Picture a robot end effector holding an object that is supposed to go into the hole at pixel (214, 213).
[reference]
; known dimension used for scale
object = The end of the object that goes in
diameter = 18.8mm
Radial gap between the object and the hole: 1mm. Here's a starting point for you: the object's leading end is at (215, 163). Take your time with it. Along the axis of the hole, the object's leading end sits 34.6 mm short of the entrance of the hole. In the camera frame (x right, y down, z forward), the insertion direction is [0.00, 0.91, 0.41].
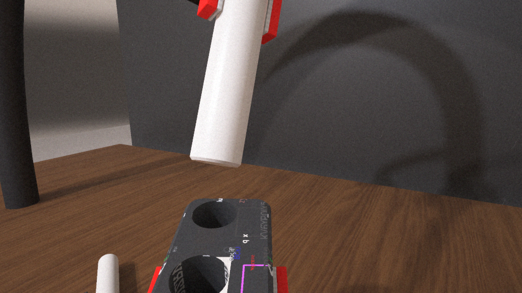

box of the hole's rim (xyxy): [191, 200, 237, 228]
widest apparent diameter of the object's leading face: 46 px
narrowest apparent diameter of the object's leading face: 2 px
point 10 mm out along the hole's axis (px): (213, 195)
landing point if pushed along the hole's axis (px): (220, 237)
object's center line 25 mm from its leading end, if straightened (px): (210, 97)

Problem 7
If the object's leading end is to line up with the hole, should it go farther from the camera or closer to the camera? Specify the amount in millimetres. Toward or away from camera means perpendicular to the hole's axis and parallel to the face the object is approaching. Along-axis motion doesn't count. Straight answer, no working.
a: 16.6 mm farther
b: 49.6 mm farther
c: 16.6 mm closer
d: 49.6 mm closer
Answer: a

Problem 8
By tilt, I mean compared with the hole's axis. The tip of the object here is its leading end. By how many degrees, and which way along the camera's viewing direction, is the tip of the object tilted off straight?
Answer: 30° toward the camera

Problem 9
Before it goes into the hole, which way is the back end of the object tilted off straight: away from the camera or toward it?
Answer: The back end is tilted 30° away from the camera.

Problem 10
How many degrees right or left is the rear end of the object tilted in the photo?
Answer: 14° right.

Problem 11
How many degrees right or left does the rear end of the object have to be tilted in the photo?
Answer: 14° left.
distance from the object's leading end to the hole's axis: 16.6 mm
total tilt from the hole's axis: 33 degrees
